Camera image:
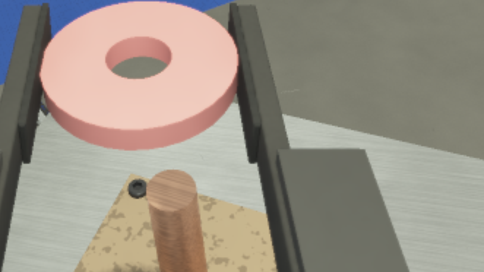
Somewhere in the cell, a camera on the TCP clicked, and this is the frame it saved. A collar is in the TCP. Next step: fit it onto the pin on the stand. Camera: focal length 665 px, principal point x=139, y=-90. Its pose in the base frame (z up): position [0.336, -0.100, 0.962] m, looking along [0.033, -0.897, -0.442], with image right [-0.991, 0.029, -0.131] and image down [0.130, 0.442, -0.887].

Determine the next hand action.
Tilt the collar's tail end 4° left, pivoting on its lower end. Shift the collar 2.8 mm right and 4.5 mm away from the camera. Then push it straight on.
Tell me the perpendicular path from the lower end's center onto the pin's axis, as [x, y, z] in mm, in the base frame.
[-2.4, -4.6, 0.0]
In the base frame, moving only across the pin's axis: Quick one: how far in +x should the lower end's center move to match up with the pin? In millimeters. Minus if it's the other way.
-2.4
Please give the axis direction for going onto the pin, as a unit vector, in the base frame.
[0.00, 0.00, -1.00]
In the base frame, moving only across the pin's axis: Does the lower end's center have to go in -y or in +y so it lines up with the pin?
-y
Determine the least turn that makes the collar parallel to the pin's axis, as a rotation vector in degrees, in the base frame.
[0, 4, 0]
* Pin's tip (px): x=171, y=189
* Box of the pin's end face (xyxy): [145, 169, 196, 211]
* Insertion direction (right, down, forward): [0.13, 0.89, 0.44]
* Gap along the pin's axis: 39.1 mm
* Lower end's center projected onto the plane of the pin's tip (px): x=162, y=206
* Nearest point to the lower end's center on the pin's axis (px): x=150, y=61
